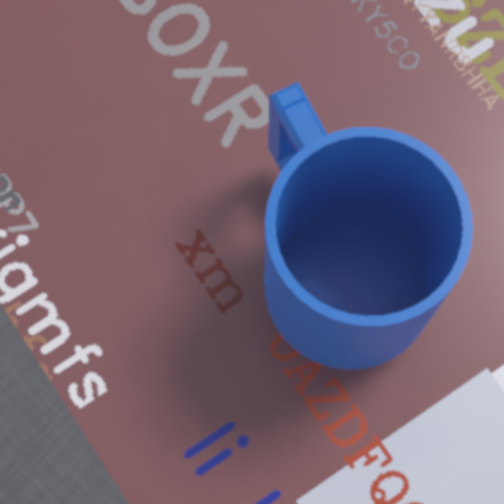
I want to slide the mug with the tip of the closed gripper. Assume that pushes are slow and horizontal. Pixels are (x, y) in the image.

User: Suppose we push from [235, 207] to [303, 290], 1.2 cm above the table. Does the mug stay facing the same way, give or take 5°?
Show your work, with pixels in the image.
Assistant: In the image, it goes mostly down.
The center of mass is at [349, 248]. Projected to the push's height, it's at [344, 265].
The push's line passes left of the center of mass.
Pushing down, left of the center of mass, turns it counterclockwise.
Answer: No.
